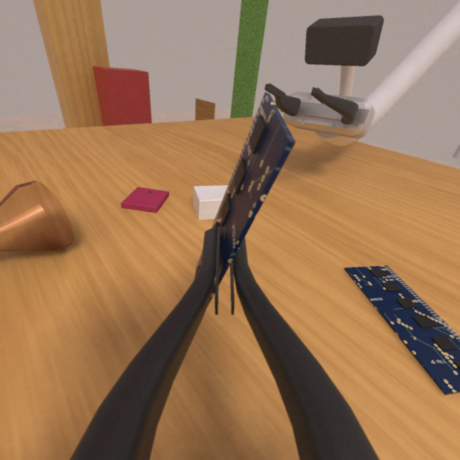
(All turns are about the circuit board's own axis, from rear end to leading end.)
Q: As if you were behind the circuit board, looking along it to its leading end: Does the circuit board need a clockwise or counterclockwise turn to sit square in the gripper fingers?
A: Counterclockwise
